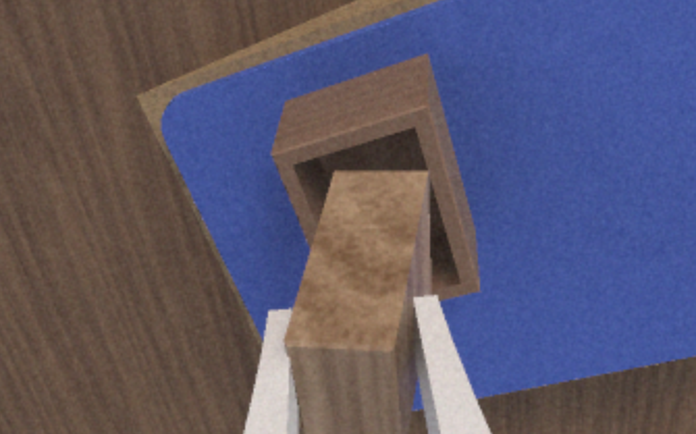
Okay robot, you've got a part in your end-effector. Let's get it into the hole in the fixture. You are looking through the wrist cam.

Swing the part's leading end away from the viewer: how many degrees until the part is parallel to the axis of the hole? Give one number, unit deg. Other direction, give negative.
8.3
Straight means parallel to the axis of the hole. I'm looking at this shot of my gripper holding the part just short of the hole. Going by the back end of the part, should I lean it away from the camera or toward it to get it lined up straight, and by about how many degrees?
Toward the camera, 8.3°
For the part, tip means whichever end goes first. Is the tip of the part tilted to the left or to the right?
The tip is tilted to the right.
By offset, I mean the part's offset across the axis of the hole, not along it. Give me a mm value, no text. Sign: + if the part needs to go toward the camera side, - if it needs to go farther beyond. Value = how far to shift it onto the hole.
-6.6
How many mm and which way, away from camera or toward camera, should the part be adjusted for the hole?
6.6 mm away from the camera.
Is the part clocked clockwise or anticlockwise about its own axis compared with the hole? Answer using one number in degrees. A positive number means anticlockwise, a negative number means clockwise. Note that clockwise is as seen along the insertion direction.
-13.9
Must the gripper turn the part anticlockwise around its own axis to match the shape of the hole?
yes
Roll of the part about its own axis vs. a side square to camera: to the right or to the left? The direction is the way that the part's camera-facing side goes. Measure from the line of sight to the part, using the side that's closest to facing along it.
left
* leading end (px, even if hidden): [385, 233]
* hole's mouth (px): [380, 226]
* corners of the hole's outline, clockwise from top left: [292, 164], [415, 127], [461, 283], [350, 310]
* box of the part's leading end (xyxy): [338, 171, 428, 289]
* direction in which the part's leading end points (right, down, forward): [0.23, -0.77, 0.60]
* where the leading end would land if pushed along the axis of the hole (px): [388, 194]
